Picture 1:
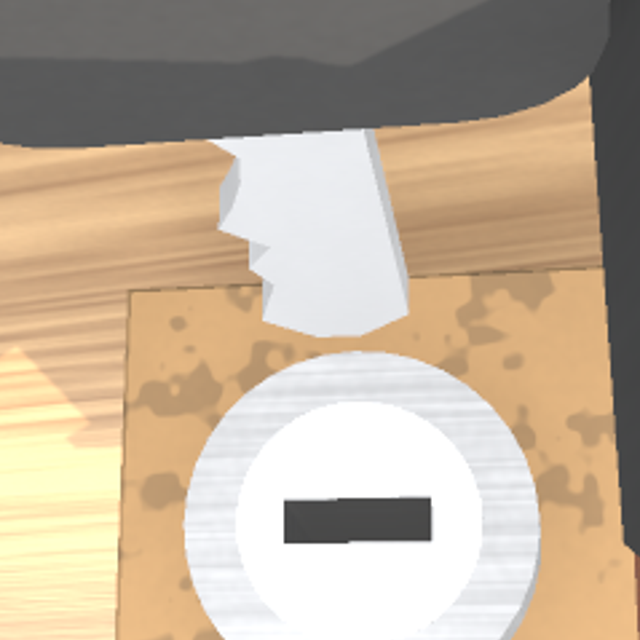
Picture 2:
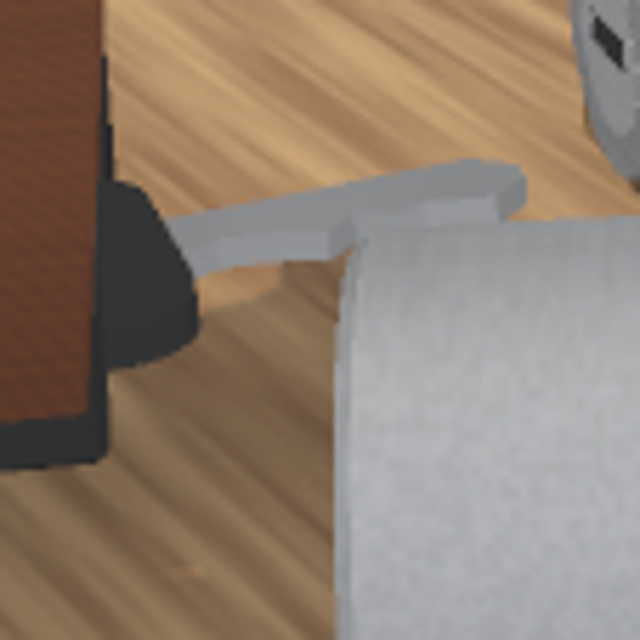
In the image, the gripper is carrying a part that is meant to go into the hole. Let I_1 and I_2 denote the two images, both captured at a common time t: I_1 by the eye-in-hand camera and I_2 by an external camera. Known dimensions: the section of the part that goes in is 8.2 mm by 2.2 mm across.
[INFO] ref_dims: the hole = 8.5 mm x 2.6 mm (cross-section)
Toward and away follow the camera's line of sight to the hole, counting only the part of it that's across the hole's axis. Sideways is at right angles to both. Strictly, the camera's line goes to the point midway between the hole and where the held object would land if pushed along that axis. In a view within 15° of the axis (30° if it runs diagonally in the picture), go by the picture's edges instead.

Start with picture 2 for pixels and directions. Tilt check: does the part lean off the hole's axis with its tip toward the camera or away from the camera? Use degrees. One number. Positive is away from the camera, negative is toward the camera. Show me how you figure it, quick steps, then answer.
If it were straight, the part would be seen about 77° from end-on
It's seen about 77° from end-on
Its tail end leans 77 - 77 = 0°
=> 0
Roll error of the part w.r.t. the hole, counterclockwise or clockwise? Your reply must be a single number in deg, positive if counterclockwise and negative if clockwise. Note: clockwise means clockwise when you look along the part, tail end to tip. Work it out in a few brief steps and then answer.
Across its tip, its midline runs from (520, 169) to (523, 198)
Matched to the hole, that would run from (520, 169) to (523, 198)
So it's rolled about 0°
=> 0
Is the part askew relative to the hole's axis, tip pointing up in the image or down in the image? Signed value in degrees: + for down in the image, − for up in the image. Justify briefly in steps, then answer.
Tip at (521, 183)
30 mm back along its center line: (119, 266)
If it were straight, that would be at (119, 256)
The difference has a component of 10.0 px down in the image
At about 14.17 px/mm, that's 10.0 / 14.17 = 0.7 mm
Its tail end leans asin(0.7 / 30) = 1° that way, so its tip points up in the image
=> -1
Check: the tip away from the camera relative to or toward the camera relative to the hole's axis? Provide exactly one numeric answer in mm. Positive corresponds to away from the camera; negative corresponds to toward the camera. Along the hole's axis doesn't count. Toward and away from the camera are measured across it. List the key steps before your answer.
Picture 2: tip at (521, 183), hole at (607, 40)
Picture 1: tip at (339, 317), hole at (357, 520)
Let g be the gap along the axis, d the offset away from picture 2's camera, and s the offset downward in picture 2
s ≈ 9.2 mm
In picture 2 it looks 7.9 mm out along the axis: 0.97 g + 0.25 d = 7.9
In picture 1 it looks 4.4 mm across the axis (right is positive): 1.0 d + 0.08 s = 4.4
Solving: g = 7.2 mm, d = 3.7 mm
=> 3.7
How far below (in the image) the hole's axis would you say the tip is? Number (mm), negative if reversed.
9.2
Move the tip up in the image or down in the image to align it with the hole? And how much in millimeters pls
9.2 mm up
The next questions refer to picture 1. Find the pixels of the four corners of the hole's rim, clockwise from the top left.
(284, 499), (431, 496), (433, 541), (284, 544)
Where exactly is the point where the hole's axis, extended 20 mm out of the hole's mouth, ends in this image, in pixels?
(309, 428)
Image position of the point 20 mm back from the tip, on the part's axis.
(285, 163)
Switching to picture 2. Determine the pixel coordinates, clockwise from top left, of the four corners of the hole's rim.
(590, 5), (623, 42), (625, 76), (592, 38)
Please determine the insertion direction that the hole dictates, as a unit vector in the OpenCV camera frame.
[0.94, -0.11, 0.33]
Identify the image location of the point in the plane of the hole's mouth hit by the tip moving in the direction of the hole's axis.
(615, 167)
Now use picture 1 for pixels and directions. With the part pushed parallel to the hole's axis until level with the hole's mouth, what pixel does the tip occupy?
(354, 356)
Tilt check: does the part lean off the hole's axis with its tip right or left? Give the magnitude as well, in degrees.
1° left
